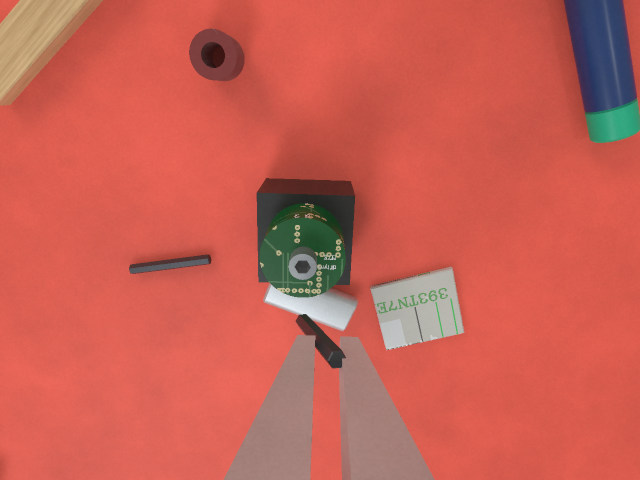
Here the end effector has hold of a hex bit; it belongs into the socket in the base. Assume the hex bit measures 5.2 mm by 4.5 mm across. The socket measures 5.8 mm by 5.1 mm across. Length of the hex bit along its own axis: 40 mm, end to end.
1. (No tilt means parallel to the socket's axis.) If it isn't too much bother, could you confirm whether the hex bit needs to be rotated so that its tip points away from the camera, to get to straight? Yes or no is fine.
No
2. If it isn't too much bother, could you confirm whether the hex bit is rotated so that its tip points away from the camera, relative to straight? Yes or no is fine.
Yes
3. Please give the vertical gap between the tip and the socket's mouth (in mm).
8.3 mm
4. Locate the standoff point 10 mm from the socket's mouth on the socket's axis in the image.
[301, 278]
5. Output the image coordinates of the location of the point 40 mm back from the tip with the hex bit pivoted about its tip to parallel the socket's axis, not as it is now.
[295, 400]
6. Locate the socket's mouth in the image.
[302, 267]
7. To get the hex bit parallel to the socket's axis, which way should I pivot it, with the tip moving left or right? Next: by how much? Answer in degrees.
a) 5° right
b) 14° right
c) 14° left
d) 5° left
b
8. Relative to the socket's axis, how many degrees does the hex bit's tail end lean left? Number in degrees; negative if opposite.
-14
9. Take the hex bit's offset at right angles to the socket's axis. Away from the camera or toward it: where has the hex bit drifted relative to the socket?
Away from it
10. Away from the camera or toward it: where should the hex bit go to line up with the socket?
Toward it
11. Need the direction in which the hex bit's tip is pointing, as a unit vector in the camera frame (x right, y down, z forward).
[-0.26, -0.07, 0.96]
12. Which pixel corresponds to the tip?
[302, 320]
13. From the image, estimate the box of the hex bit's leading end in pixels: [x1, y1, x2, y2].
[295, 313, 309, 327]
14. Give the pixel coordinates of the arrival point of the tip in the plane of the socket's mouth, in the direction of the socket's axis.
[303, 308]
